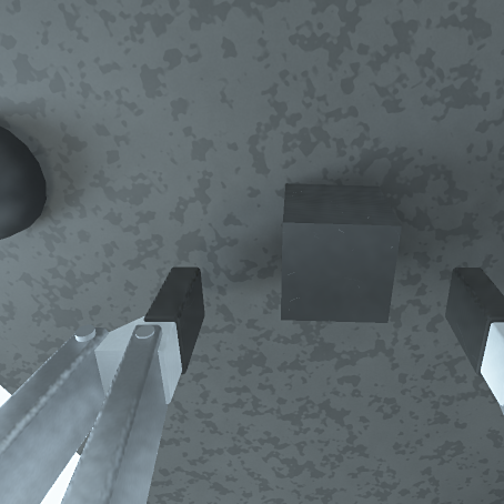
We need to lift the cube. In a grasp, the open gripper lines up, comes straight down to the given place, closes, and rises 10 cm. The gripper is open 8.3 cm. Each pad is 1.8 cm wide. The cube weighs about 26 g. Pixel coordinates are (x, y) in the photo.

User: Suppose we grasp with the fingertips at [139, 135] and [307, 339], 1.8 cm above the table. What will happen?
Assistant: A finger catches its edge, and pushes it aside.
